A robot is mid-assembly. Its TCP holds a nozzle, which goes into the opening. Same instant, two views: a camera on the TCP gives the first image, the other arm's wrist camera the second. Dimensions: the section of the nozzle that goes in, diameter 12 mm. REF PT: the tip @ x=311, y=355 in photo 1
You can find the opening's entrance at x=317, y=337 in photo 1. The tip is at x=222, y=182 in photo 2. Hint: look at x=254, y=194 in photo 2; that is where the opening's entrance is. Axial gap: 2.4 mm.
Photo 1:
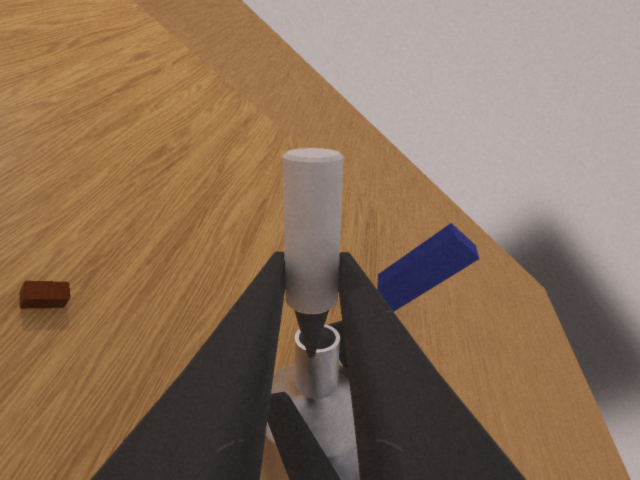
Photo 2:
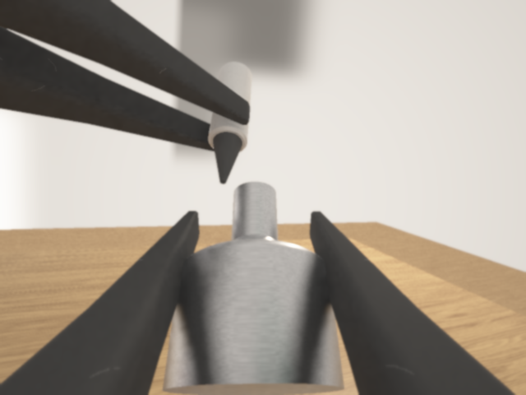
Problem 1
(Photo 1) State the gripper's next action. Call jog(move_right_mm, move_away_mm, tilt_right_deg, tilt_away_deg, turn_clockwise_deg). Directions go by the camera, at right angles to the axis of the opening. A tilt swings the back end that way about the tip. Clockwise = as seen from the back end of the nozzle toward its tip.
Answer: jog(2.0, 12.2, 0, -2, 0)
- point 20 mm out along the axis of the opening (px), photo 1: x=318, y=288
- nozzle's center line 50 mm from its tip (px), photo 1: x=312, y=205
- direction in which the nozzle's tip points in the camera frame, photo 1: [-0.02, 0.93, 0.38]
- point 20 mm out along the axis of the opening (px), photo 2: x=255, y=153
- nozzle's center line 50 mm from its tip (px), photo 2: x=233, y=94
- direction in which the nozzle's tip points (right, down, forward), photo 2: [-0.02, 0.82, -0.57]
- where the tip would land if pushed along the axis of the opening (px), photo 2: x=222, y=187
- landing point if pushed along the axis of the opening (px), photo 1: x=311, y=361

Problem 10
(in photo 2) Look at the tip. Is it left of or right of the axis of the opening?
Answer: left

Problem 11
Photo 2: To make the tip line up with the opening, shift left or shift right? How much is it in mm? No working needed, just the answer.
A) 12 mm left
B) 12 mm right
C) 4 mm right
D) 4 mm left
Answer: B
